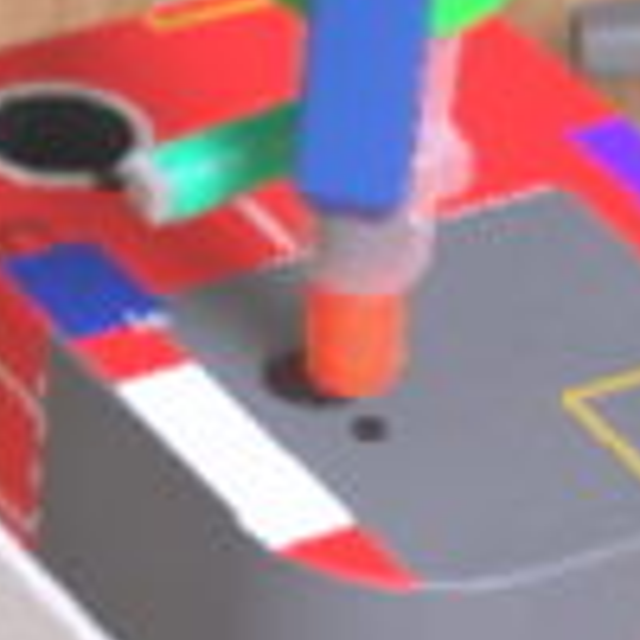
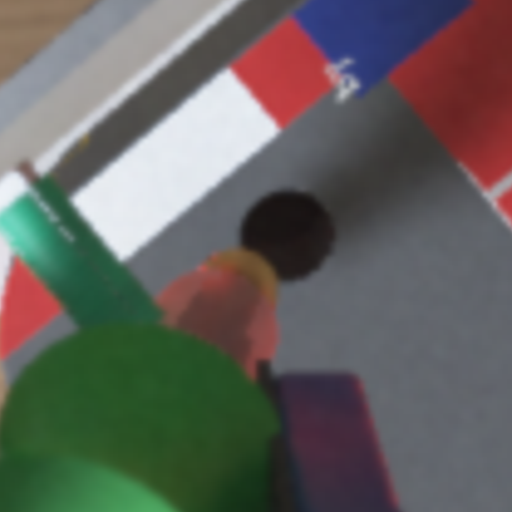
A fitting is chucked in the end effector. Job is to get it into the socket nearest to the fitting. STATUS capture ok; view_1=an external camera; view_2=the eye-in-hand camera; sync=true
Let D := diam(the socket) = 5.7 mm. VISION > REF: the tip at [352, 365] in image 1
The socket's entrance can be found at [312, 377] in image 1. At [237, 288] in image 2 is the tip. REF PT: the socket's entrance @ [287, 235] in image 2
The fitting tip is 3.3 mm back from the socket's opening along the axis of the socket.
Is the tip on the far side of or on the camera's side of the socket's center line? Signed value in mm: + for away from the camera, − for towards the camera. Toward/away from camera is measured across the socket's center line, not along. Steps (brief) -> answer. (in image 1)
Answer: Image 1: tip at [352, 365], socket at [312, 377]
Image 2: tip at [237, 288], socket at [287, 235]
Let g be the gap along the axis, d the offset away from image 1's camera, and s the offset to the right in image 1
s ≈ 2.1 mm
In image 1 it looks 0.9 mm out along the axis: 0.83 g + 0.56 d = 0.9
In image 2 it looks -3.6 mm across the axis (right is positive): 0.98 d - 0.18 s = -3.6
Solving: g = 3.3 mm, d = -3.3 mm
=> -3.3

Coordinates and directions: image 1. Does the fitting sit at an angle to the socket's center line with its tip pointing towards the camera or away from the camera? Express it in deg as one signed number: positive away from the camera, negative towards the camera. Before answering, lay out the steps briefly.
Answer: Tip at [352, 365]
10 mm back along its center line: [362, 231]
If it were straight, that would be at [368, 210]
The difference has a component of 19.3 px towards the camera
At about 10.1 px/mm, that's 19.3 / 10.1 = 1.9 mm
Its tail end leans asin(1.9 / 10) = 11° that way, so its tip points away from the camera
=> 11

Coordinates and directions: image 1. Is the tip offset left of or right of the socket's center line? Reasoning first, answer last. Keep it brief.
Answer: Tip at [352, 365], socket at [312, 377]
Gap along the axis ≈ 3.3 mm
Pushed straight in, it lands at [346, 415]
Its miss has a component of 38.2 px right
Scale that way ≈ 18.26 px/mm
Offset = 38.2 / 18.26 = 2.1 mm
=> right
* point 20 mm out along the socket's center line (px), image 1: [344, 65]
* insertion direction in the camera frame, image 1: [-0.10, 0.79, 0.60]
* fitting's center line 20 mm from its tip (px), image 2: [176, 397]
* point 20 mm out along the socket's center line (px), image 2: [312, 338]
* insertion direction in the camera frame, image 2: [0.01, -0.31, 0.95]
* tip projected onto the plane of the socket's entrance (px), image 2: [235, 272]
